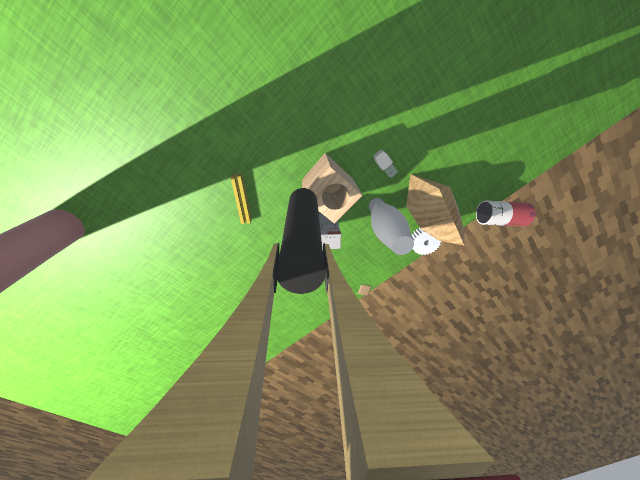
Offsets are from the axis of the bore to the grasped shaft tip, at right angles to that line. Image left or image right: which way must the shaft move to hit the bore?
Image right
